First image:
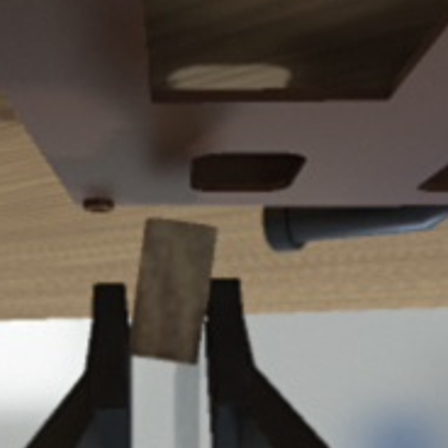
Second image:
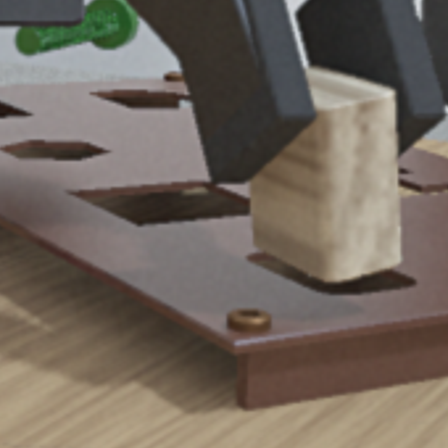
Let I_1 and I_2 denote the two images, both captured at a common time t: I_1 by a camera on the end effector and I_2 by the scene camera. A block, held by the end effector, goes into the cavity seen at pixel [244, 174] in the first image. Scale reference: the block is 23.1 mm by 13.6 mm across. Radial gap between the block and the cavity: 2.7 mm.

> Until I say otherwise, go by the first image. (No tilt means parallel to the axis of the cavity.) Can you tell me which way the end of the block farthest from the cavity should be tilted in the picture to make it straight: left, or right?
Right
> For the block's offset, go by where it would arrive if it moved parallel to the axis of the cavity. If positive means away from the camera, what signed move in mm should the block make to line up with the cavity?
-14.3 mm
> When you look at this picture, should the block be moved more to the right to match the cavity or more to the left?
right
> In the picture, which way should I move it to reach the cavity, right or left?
right
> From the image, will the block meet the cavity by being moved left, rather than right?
No
